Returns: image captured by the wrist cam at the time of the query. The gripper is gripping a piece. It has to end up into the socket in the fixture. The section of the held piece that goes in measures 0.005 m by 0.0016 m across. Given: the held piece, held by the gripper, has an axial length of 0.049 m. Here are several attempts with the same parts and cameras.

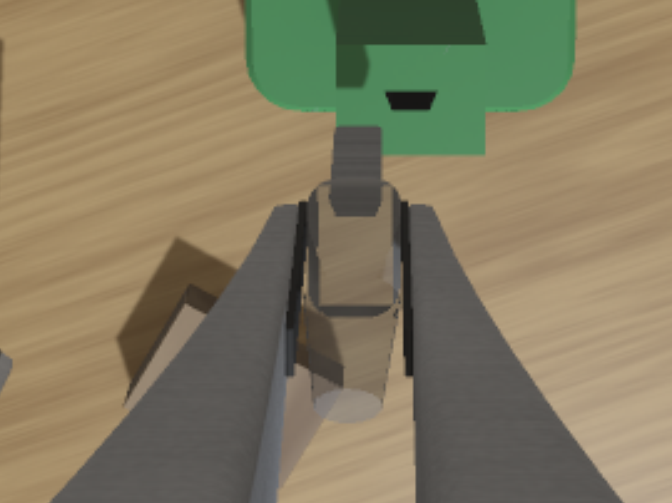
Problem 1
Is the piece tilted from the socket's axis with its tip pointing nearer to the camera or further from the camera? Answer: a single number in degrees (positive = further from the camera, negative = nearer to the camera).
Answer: -1
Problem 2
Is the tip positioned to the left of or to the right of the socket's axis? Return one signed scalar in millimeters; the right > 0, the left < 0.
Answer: -6
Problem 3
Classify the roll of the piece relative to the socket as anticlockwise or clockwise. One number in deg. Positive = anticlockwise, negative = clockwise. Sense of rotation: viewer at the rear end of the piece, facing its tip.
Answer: 0
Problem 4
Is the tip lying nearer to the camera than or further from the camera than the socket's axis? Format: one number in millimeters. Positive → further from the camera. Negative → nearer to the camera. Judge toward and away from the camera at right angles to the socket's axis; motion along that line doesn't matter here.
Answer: 2
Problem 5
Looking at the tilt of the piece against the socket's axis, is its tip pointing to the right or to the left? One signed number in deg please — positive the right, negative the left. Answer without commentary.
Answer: 0
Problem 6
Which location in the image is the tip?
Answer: x=358, y=131

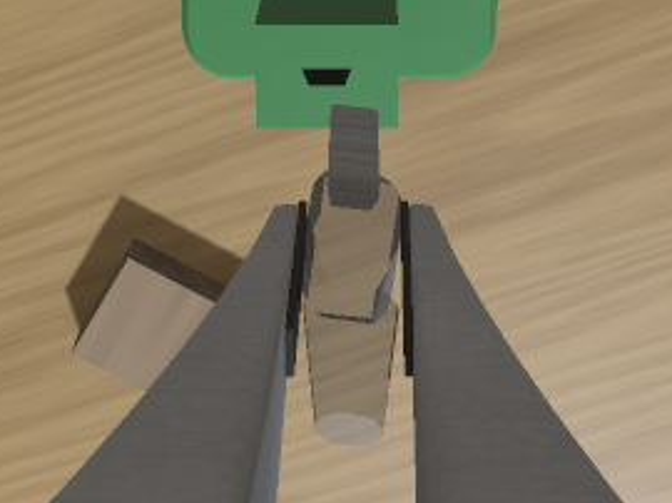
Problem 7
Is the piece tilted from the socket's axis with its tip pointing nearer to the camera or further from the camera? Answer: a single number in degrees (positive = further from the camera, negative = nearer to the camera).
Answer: -2
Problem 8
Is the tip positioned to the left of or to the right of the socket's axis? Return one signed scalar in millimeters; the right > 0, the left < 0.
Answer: 3
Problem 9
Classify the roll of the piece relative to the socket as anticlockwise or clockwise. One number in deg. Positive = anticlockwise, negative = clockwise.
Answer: -8
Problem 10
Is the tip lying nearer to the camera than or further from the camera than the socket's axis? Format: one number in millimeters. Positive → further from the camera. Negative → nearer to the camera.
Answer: -1
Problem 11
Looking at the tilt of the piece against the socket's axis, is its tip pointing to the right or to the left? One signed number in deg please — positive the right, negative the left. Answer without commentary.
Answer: -1
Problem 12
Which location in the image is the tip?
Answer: x=353, y=111
